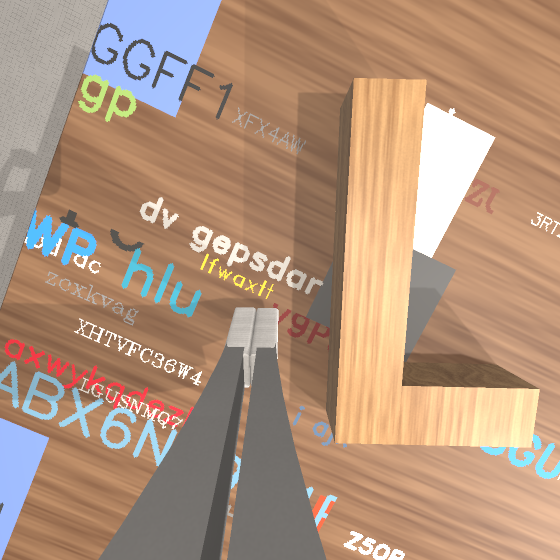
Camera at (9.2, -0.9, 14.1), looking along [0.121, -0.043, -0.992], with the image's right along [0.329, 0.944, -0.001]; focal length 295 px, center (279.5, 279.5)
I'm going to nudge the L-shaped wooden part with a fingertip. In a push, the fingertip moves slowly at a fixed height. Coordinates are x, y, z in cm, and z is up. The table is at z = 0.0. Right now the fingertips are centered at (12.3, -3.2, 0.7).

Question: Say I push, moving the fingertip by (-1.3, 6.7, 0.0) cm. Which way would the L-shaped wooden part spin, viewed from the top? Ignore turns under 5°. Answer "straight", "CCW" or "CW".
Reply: CW

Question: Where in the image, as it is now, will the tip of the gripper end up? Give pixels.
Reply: (386, 249)

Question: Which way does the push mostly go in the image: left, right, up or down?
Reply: right

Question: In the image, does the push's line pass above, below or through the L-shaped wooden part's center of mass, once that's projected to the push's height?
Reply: Above it
